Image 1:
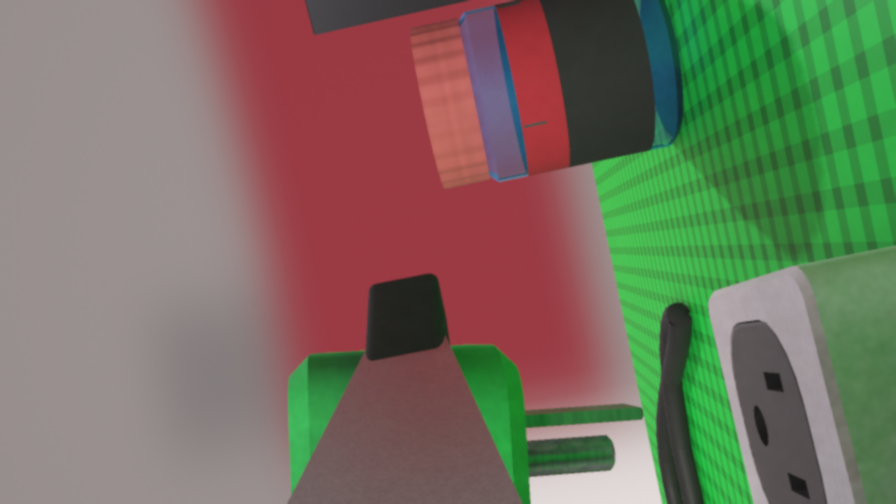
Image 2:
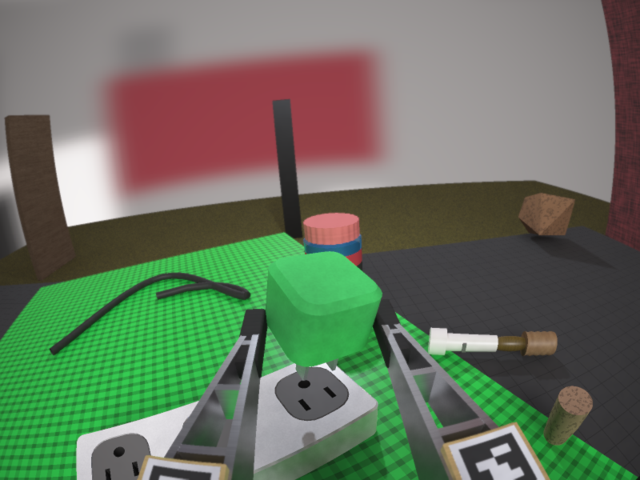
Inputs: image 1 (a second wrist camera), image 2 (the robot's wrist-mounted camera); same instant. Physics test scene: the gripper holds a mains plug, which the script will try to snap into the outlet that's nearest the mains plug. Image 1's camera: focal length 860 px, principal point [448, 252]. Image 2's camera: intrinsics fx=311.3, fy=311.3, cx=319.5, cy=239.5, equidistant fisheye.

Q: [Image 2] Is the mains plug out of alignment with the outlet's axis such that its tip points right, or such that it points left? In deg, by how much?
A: 12° left
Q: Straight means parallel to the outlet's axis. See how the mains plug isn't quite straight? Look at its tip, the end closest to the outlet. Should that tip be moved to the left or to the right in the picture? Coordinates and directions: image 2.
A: Right
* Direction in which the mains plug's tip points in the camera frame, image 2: [-0.15, 0.90, 0.42]
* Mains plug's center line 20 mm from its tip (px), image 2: [316, 324]
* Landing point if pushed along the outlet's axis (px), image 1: [777, 429]
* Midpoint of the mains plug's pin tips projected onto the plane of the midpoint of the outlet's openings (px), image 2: [313, 393]
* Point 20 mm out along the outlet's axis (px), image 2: [306, 358]
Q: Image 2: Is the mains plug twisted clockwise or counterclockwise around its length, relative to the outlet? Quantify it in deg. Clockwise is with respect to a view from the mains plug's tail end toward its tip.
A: 2° clockwise
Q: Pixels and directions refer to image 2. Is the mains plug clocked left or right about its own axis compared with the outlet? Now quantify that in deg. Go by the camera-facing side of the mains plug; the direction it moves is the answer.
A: 2° left
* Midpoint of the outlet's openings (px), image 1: [773, 429]
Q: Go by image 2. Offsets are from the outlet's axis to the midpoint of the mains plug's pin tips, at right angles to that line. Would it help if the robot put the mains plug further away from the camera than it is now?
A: Yes
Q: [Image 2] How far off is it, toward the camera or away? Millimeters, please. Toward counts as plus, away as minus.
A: +1.5 mm
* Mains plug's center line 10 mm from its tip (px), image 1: [549, 464]
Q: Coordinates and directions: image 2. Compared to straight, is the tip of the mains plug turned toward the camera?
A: No
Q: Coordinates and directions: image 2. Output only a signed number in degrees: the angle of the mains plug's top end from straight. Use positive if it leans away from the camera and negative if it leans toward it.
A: -8
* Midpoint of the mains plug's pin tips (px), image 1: [625, 458]
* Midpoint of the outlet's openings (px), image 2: [311, 391]
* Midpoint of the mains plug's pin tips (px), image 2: [309, 361]
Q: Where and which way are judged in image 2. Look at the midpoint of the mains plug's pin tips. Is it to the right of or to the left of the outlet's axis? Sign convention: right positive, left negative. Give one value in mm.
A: 0.9
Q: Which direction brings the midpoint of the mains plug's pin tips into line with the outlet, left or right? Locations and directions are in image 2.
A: Left
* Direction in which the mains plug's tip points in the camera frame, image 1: [0.99, -0.04, 0.13]
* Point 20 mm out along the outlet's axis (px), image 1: [619, 458]
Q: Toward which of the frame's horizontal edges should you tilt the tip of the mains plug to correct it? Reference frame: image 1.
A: Toward the top edge
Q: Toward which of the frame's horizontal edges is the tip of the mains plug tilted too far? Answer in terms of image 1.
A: Toward the bottom edge
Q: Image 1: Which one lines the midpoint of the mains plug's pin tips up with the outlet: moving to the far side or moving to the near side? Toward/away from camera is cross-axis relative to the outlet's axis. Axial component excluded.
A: Far side
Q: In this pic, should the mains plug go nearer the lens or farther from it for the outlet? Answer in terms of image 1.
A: Farther
